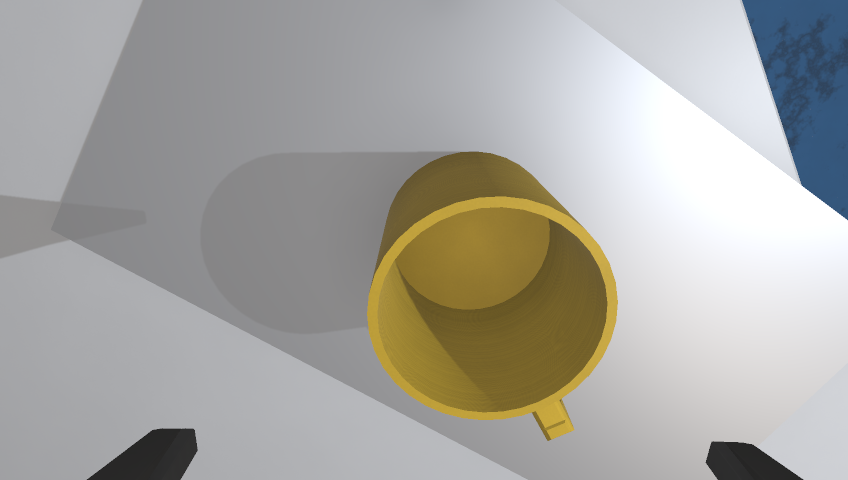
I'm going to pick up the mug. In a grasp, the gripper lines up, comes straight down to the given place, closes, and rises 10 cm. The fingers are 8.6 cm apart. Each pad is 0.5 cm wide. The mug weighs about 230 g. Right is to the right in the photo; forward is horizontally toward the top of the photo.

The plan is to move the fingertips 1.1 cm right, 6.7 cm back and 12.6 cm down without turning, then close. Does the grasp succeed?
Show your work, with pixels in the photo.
Open fingertips: (364, 359) and (553, 364)
Their height above the table: 4.2 cm
Way in: clear.
The fingers overlap it by 3.1 cm from their tips.
Width at the pads: 3.8 cm
Once gripped, the pads press on it head-on.
Weight: about 230 g
Center of mass: (482, 273), 4.7 cm horizontally from the middle of where it's gripped
The pads can hold that.
Answer: Yes.

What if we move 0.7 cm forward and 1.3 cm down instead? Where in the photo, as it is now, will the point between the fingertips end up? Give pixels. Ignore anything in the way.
(450, 365)

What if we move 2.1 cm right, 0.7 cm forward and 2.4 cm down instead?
(548, 333)
